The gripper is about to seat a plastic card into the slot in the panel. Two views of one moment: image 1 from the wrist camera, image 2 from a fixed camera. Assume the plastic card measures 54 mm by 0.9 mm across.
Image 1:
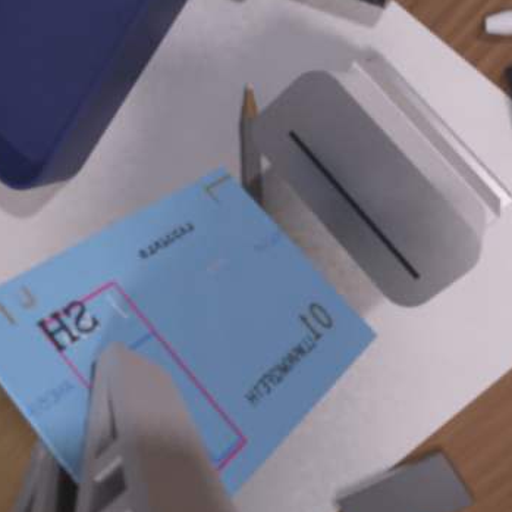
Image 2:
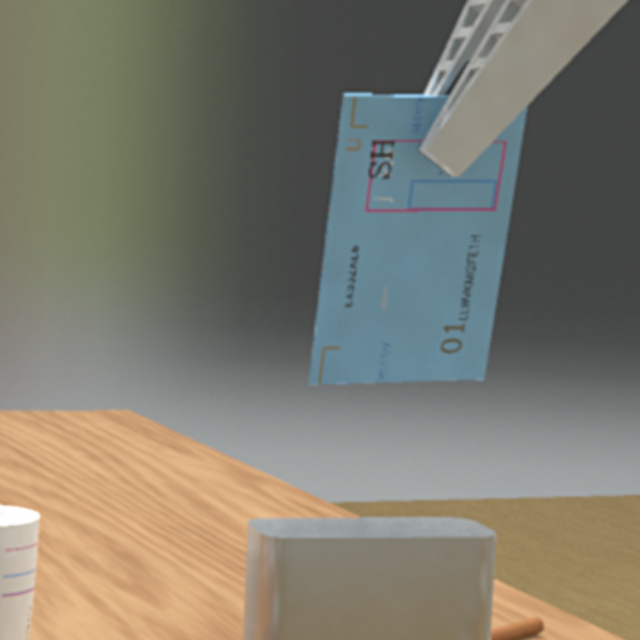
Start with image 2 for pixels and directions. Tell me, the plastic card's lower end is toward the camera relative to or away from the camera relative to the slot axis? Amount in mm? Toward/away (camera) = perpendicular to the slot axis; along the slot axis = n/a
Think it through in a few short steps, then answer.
Image 2: tip at (397, 381), slot at (382, 530)
Image 1: tip at (297, 248), slot at (352, 203)
Let g be the gap along the axis, d the offset away from image 2's camera, and s the offset to the right in image 2
s ≈ 2.2 mm
In image 2 it looks 42.8 mm out along the axis: 0.98 g + 0.19 d = 42.8
In image 1 it looks 16.9 mm out along the axis: 0.22 g - 0.93 d + 0.3 s = 16.9
Solving: g = 45.0 mm, d = -6.8 mm
Answer: toward, 6.8 mm

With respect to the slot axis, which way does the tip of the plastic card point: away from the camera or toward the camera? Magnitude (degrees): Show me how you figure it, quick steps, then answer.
If it were straight, the plastic card would be seen about 84° from end-on
It's seen about 66° from end-on
Its rear end leans 84 - 66 = 18° toward the camera, so its tip points away from the camera
Answer: away, 18°

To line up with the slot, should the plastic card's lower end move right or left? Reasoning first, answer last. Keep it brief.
Tip at (397, 381), slot at (382, 530)
Gap along the axis ≈ 44.8 mm
Pushed straight in, it lands at (390, 535)
Its miss has a component of 7.7 px right
Scale that way ≈ 3.44 px/mm
Offset = 7.7 / 3.44 = 2.2 mm
Answer: left

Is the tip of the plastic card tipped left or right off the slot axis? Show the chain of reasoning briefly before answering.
Tip at (397, 381)
50 mm back along its center line: (420, 219)
If it were straight, that would be at (405, 208)
The difference has a component of 14.8 px right
At about 3.54 px/mm, that's 14.8 / 3.54 = 4.2 mm
Its rear end leans asin(4.2 / 50) = 5° that way, so its tip points left
Answer: left

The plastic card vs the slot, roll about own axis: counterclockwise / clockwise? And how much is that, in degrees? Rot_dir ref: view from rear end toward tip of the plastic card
counterclockwise, 3°

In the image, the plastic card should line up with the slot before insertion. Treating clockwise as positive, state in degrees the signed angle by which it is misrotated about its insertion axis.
-3°
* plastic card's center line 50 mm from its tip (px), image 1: (175, 342)
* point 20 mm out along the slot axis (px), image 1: (339, 214)
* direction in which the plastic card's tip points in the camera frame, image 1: [0.61, -0.30, 0.73]
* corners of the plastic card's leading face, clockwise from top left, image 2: (312, 383), (478, 378), (479, 379), (313, 384)
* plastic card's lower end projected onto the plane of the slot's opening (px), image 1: (334, 218)
